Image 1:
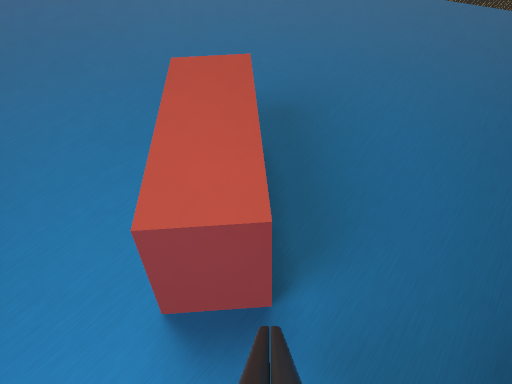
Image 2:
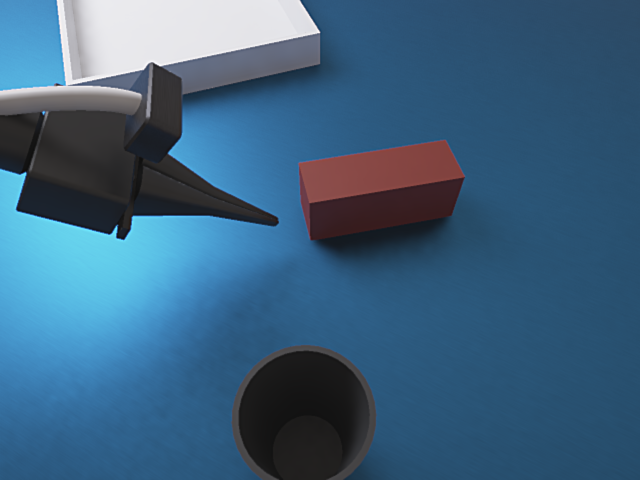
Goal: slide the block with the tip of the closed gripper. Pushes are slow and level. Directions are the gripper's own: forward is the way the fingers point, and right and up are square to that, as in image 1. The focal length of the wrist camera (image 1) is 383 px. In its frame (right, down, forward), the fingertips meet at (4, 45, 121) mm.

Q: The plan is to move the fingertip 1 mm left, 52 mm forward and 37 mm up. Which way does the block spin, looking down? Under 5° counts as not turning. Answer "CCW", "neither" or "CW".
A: CCW
